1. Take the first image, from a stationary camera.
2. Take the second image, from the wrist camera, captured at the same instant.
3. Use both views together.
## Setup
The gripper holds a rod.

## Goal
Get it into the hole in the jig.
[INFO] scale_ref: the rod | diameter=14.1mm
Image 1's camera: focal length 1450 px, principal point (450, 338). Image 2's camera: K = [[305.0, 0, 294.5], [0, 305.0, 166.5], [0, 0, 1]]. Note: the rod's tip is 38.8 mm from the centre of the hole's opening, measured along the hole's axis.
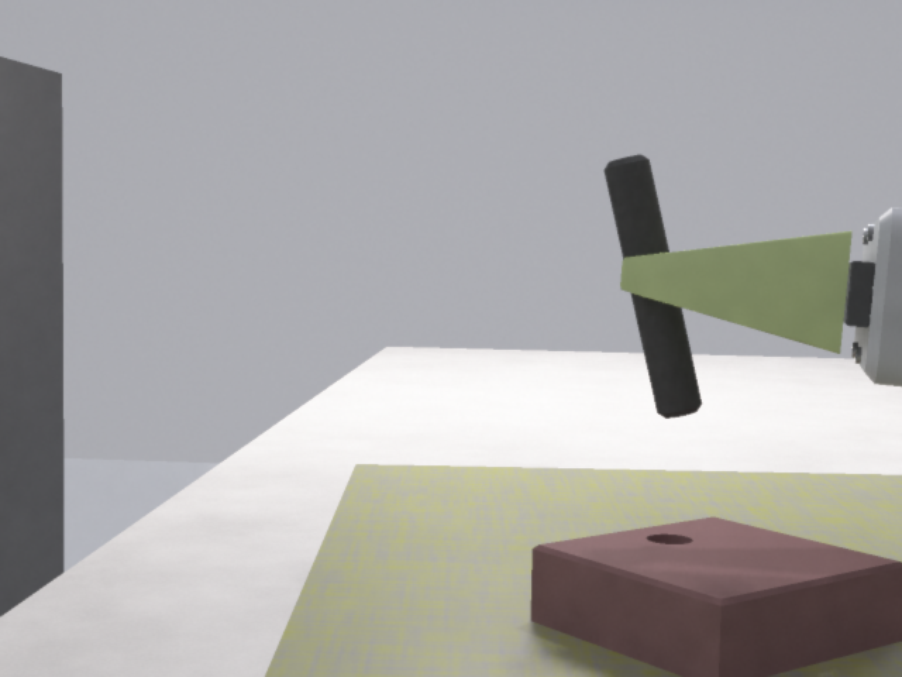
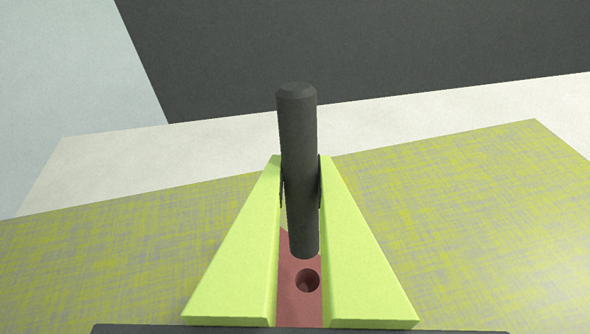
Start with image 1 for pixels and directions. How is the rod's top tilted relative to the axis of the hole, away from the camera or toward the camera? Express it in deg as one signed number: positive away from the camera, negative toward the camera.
0
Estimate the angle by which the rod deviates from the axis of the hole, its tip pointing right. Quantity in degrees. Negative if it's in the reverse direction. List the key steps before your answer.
Tip at (681, 414)
50 mm back along its center line: (646, 254)
If it were straight, that would be at (686, 250)
The difference has a component of 40.1 px left
At about 3.34 px/mm, that's 40.1 / 3.34 = 12.0 mm
Its top leans asin(12.0 / 50) = 14° that way, so its tip points right
So: +14
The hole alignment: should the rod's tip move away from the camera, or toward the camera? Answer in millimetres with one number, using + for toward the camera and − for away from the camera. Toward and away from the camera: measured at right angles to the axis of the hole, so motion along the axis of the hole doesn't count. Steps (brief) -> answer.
Image 1: tip at (681, 414), hole at (669, 539)
Image 2: tip at (304, 250), hole at (307, 280)
Let g be the gap along the axis, d the offset away from image 1's camera, and s the offset to the right in image 1
s ≈ 2.3 mm
In image 1 it looks 37.7 mm out along the axis: 0.98 g + 0.22 d = 37.7
In image 2 it looks -0.6 mm across the axis (right is positive): 1.0 d + 0.05 s = -0.6
Solving: g = 38.6 mm, d = -0.7 mm
So: -0.7
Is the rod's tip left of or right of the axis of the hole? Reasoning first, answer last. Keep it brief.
Tip at (681, 414), hole at (669, 539)
Gap along the axis ≈ 38.8 mm
Pushed straight in, it lands at (676, 540)
Its miss has a component of 7.4 px right
Scale that way ≈ 3.29 px/mm
Offset = 7.4 / 3.29 = 2.2 mm
So: right
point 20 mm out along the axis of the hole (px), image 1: (671, 474)
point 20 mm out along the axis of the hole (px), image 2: (306, 264)
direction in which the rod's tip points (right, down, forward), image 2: [0.06, 0.84, 0.54]
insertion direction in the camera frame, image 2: [0.05, 0.69, 0.72]
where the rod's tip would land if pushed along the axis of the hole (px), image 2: (306, 284)
